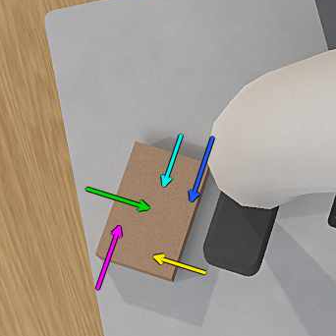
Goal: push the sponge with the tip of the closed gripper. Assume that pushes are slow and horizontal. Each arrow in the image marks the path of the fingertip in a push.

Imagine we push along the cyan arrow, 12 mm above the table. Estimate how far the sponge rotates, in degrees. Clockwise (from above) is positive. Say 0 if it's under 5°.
0
